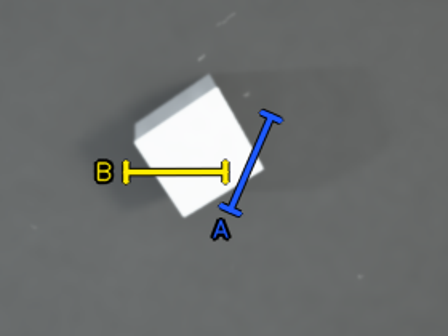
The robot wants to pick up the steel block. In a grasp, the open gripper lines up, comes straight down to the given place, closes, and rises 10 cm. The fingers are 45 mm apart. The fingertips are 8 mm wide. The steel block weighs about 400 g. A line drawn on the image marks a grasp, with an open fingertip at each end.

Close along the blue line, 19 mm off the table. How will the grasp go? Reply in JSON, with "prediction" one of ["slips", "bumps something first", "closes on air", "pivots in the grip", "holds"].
{"prediction": "slips"}
